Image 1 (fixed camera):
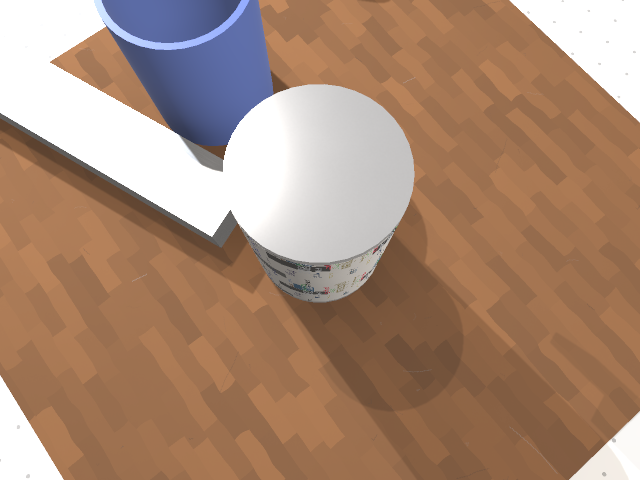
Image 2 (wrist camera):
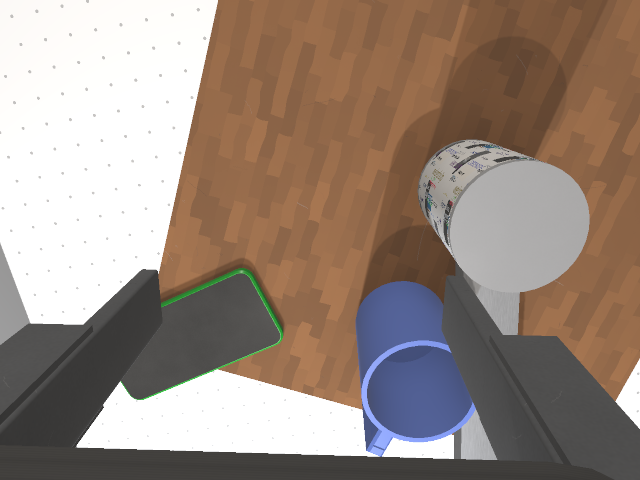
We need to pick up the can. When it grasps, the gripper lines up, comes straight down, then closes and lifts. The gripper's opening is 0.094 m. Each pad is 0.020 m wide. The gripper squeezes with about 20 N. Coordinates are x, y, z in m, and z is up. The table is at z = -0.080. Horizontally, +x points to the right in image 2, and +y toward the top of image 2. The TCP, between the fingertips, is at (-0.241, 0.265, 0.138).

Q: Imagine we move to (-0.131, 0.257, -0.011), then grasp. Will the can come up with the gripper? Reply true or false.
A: true

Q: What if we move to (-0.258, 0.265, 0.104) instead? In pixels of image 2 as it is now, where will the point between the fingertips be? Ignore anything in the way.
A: (265, 264)

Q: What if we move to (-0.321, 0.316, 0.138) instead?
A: (38, 142)

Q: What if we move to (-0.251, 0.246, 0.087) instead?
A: (286, 290)

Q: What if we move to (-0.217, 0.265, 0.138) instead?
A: (373, 300)
